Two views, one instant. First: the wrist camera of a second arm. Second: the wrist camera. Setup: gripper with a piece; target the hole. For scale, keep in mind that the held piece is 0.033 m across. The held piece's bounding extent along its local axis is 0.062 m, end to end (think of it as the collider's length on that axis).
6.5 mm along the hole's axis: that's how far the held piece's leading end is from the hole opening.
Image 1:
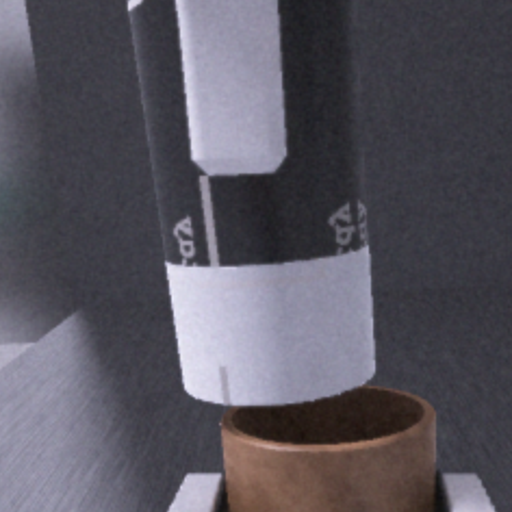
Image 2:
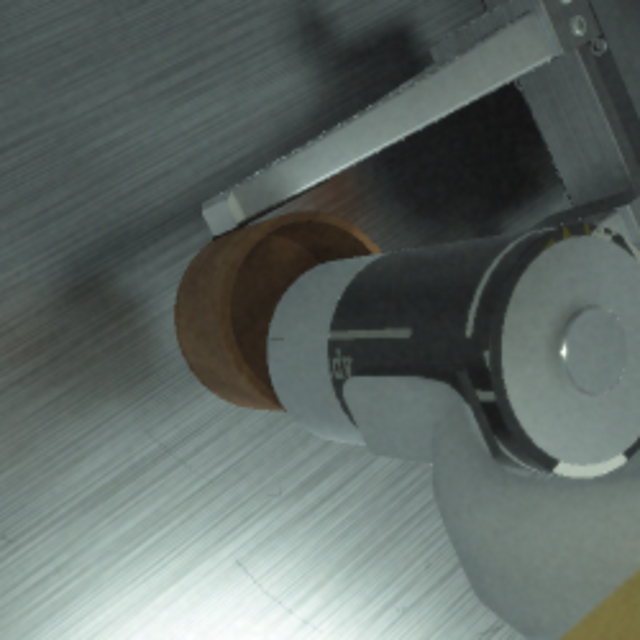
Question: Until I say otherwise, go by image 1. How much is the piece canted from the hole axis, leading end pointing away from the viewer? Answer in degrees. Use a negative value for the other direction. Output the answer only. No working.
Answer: +1

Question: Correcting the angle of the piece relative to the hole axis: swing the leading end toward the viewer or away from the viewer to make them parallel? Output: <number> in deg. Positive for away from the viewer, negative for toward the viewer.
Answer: -1
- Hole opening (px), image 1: [327, 412]
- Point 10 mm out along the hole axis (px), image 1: [325, 356]
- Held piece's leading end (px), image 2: [348, 351]
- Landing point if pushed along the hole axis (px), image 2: [331, 351]
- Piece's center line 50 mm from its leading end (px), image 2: [533, 351]

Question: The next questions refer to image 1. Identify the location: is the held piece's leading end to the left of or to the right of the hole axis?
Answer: Left

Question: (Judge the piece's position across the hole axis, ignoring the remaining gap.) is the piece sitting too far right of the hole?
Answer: no
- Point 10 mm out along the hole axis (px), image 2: [341, 309]
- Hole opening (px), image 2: [315, 312]
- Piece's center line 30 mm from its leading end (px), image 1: [262, 195]

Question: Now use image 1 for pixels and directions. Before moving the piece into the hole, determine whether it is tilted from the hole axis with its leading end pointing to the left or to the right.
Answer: Right

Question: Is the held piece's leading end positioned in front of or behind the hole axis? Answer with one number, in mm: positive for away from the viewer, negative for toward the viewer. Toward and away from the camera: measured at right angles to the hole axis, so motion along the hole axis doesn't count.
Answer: +1.2

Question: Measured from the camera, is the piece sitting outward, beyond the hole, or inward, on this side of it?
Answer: Outward
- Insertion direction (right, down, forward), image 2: [-0.52, 0.00, 0.86]
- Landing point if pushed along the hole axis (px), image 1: [282, 412]
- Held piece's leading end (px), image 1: [280, 377]

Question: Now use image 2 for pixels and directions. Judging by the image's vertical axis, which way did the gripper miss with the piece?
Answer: Down

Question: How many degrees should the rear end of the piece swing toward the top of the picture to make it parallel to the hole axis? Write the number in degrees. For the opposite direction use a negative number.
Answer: +1
